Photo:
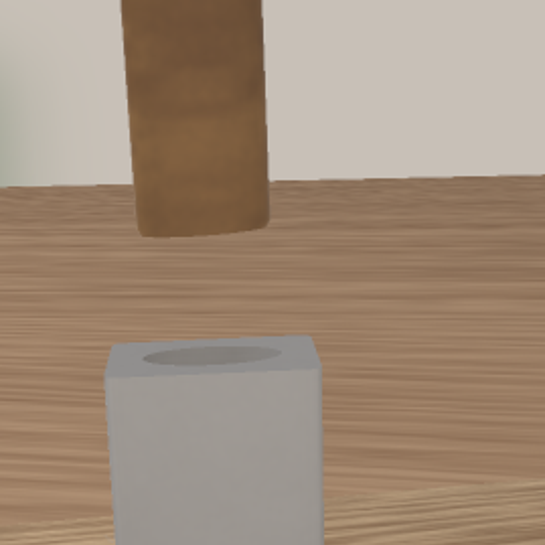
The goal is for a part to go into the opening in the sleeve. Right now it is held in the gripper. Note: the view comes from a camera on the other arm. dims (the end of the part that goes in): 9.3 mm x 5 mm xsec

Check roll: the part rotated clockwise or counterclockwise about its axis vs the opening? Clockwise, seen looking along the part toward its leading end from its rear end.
Counterclockwise

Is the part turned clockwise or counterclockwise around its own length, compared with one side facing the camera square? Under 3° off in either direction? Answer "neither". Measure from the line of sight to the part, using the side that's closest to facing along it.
Counterclockwise

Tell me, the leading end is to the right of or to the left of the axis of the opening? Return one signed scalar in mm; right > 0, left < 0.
-0.2

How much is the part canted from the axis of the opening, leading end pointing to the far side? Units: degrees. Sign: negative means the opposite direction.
0
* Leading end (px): (203, 230)
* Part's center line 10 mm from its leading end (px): (195, 79)
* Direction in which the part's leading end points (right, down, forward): [0.07, 0.94, 0.33]

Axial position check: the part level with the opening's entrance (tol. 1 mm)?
No
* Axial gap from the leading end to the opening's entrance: 8.8 mm
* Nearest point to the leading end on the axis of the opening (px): (206, 230)
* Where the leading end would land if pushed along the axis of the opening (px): (209, 355)
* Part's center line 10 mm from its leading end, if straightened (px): (197, 79)
